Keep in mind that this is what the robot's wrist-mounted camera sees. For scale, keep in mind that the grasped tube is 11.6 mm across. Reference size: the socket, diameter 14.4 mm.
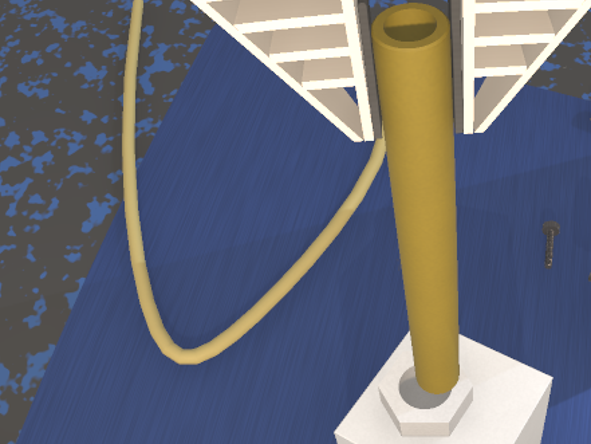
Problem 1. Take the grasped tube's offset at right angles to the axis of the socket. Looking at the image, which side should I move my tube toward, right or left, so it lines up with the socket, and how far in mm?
Left, 3.5 mm
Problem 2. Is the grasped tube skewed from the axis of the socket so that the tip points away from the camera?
Yes
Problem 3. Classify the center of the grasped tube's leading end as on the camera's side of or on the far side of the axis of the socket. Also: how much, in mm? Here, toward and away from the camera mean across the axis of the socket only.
1.6 mm to the far side
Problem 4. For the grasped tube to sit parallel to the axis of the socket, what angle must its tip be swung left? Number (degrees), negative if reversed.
0
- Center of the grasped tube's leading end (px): (437, 374)
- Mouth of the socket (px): (425, 385)
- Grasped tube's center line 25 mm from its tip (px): (434, 328)
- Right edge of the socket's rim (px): (452, 383)
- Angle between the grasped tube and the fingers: 5°
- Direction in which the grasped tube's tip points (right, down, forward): [0.08, 0.60, 0.80]
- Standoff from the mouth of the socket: 2.8 mm
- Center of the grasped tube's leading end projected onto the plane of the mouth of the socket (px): (437, 379)
